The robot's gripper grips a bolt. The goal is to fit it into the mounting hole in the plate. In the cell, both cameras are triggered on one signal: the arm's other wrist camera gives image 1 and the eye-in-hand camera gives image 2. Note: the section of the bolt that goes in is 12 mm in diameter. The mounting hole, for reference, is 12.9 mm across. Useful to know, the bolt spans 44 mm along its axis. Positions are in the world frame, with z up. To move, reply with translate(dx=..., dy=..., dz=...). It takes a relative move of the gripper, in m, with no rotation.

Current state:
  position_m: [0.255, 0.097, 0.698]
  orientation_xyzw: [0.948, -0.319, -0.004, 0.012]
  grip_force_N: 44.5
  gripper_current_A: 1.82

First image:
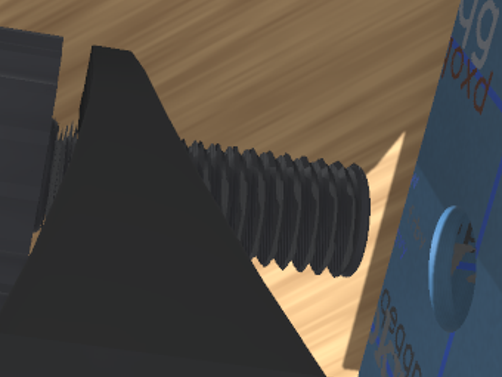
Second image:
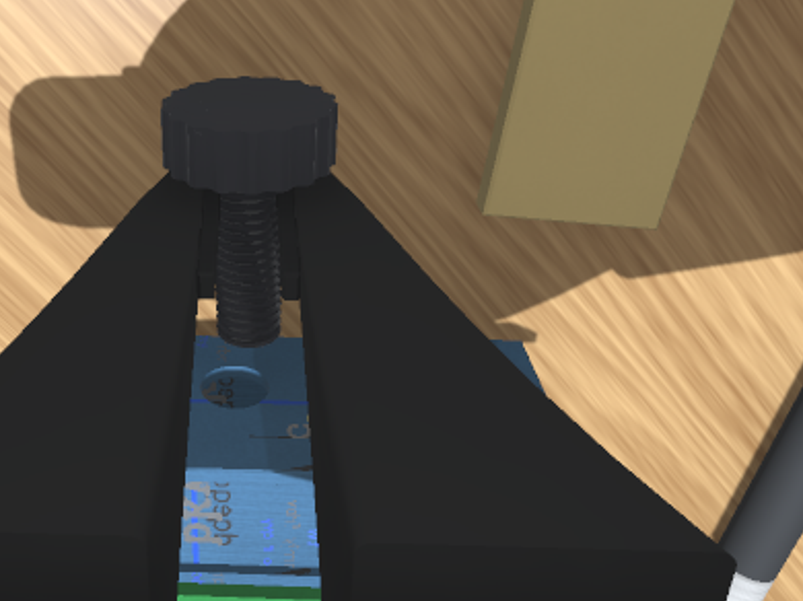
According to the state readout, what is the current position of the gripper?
[0.255, 0.097, 0.698]
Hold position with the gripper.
translate(dx=0.000, dy=0.000, dz=0.000)
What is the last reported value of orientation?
[0.948, -0.319, -0.004, 0.012]
